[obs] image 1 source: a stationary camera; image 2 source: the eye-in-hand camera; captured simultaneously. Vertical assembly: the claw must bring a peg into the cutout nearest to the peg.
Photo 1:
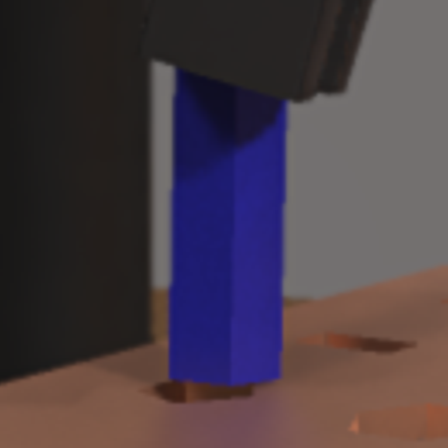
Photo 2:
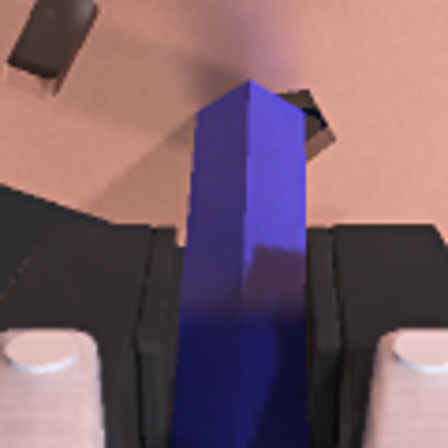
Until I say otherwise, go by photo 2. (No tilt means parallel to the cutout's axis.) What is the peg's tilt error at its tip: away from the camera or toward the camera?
The tip is off by 3° away from the camera.
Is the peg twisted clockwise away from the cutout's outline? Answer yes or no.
No
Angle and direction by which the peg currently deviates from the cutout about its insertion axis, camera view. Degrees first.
29° counterclockwise
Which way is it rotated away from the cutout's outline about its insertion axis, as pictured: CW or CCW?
CCW
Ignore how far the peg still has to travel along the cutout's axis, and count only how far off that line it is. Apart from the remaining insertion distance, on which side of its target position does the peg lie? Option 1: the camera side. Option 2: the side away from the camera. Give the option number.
1
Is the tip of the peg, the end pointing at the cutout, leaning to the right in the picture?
Yes
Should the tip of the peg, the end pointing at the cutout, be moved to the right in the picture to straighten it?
No
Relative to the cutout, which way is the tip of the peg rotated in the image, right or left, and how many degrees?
Right, 4 degrees
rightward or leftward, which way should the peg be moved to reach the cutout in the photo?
rightward
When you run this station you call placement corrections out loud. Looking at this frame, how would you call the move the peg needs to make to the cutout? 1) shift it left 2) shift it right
2
